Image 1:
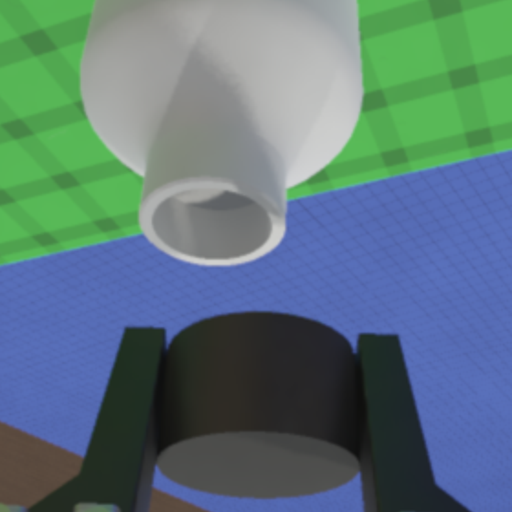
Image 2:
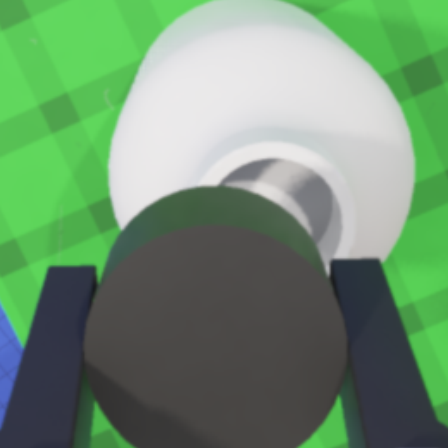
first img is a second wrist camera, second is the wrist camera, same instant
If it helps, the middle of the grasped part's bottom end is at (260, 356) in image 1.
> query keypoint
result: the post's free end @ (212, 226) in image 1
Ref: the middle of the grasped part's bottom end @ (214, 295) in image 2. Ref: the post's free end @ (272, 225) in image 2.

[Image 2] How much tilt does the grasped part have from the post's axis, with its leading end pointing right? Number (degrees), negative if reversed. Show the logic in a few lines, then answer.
Leading end at (214, 295)
20 mm back along its center line: (214, 343)
If it were straight, that would be at (215, 344)
The difference has a component of 0.4 px left
At about 6.77 px/mm, that's 0.4 / 6.77 = 0.1 mm
Its back end leans asin(0.1 / 20) = 0° that way
Final answer: 0
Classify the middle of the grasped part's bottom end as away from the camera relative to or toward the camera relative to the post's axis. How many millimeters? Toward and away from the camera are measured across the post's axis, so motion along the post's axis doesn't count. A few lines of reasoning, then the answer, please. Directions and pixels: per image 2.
Image 2: leading end at (214, 295), post at (272, 225)
Image 1: leading end at (260, 356), post at (212, 226)
Let g be the gap along the axis, d the offset away from image 2's camera, and s the offset to the right in image 2
s ≈ -12.1 mm
In image 2 it looks 9.2 mm out along the axis: 0.3 g + 0.95 d + 0.09 s = 9.2
In image 1 it looks 25.6 mm out along the axis: 0.81 g - 0.58 d + 0.11 s = 25.6
Solving: g = 33.4 mm, d = 0.3 mm
Final answer: Away, 0.3 mm
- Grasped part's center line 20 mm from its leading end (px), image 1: (258, 451)
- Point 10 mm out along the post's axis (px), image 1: (209, 262)
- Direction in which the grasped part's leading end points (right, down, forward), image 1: [0.02, -0.83, 0.55]
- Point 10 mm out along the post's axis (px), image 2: (276, 241)
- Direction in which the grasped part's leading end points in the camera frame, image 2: [0.03, -0.15, 0.99]
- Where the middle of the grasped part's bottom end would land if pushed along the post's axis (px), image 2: (212, 234)
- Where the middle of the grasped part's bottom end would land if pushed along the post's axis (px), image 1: (264, 224)
